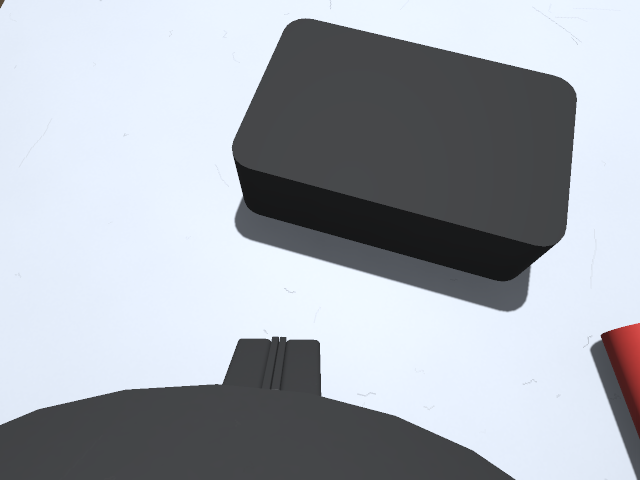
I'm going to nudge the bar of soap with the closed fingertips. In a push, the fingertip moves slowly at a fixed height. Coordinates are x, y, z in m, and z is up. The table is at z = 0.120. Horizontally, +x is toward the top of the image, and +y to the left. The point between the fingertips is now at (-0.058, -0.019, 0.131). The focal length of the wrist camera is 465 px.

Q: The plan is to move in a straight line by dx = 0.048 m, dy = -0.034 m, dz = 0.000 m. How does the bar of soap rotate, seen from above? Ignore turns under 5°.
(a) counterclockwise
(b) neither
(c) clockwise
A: a

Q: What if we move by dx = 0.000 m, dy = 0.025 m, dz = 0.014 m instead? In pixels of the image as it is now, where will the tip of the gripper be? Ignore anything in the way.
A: (140, 378)

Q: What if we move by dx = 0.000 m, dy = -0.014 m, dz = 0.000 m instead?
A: (346, 388)
